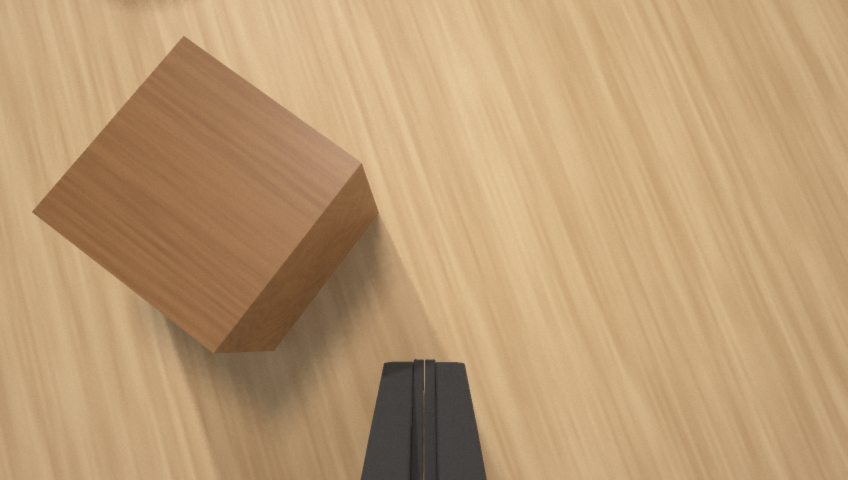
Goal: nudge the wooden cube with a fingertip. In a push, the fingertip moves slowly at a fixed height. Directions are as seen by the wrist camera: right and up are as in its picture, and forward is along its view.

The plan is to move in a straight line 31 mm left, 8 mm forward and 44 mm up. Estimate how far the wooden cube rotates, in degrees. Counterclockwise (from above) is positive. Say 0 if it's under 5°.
30

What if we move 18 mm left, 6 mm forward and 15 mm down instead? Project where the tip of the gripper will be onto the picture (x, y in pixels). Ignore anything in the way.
(337, 442)

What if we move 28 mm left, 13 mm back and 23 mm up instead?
(265, 259)
